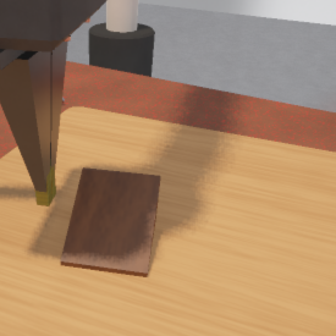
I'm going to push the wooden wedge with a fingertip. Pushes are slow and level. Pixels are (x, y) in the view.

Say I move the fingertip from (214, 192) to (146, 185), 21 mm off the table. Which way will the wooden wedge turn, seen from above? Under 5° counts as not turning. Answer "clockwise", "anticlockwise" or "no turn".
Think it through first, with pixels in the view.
In the view, it goes mostly left.
The center of mass is at (114, 217). Projected to the push's height, it's at (115, 200).
The push's line passes above the center of mass.
Pushing left, above the center of mass, turns it counterclockwise.
Answer: anticlockwise
